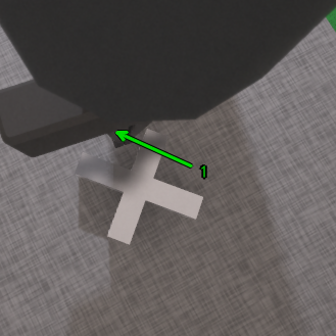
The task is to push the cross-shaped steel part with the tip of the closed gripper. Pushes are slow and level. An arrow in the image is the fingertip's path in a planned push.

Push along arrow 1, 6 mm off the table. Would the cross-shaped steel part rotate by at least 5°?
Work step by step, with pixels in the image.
The push goes from (190, 165) to (117, 132).
In the image, it goes mostly left.
The center of mass is at (136, 186).
The push's line passes above the center of mass.
Pushing left, above the center of mass, turns it counterclockwise.
Answer: Yes.
